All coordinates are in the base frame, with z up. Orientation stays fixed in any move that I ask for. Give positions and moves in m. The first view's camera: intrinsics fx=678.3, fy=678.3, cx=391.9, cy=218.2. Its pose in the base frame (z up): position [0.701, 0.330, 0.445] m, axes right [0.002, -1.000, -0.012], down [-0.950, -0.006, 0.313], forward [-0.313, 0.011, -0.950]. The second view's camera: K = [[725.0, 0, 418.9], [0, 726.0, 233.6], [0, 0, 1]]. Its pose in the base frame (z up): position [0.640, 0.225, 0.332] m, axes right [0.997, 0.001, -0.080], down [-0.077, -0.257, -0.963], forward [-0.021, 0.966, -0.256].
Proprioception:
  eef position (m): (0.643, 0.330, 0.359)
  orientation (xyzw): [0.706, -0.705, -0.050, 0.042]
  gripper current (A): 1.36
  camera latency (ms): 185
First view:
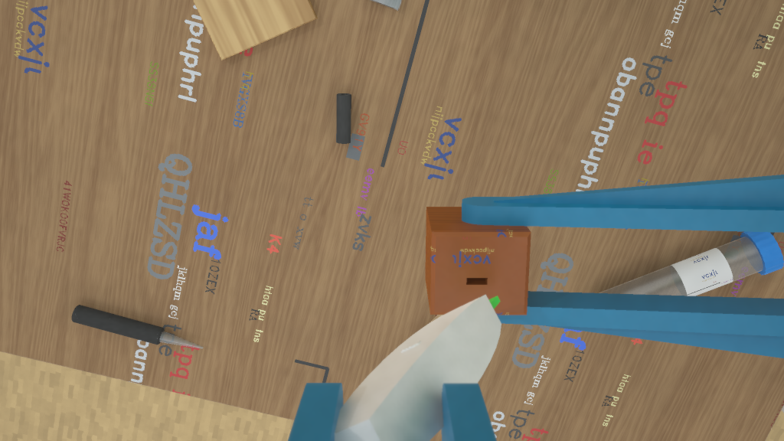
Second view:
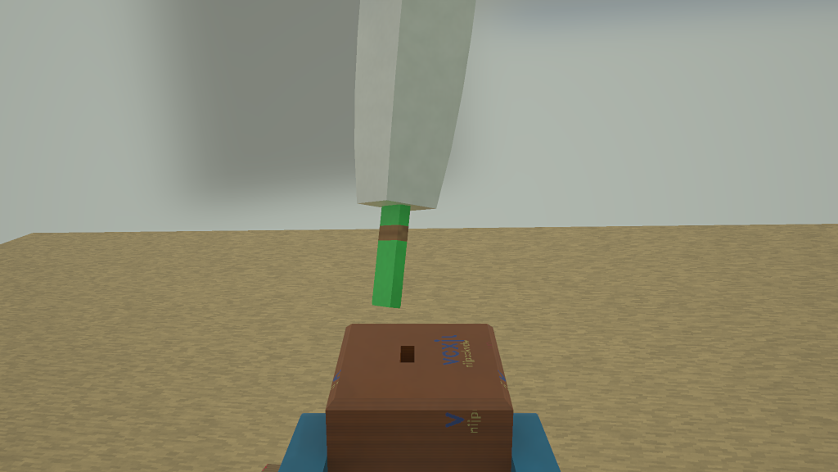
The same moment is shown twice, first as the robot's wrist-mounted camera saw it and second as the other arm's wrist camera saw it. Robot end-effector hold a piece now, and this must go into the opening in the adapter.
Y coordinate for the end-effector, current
0.330 m
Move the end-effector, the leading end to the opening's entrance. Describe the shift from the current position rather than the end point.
(0.002, 0.002, -0.008)
